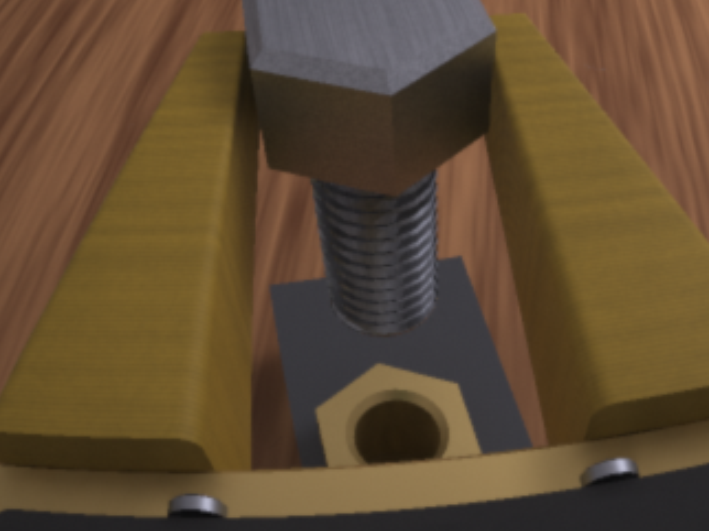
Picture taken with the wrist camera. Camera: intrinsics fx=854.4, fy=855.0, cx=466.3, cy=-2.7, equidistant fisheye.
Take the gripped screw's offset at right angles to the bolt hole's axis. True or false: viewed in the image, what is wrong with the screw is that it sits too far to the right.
False
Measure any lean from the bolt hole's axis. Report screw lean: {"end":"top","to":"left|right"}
{"end":"top","to":"left"}
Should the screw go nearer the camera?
No
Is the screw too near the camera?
Yes
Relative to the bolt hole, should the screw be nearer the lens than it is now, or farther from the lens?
Farther
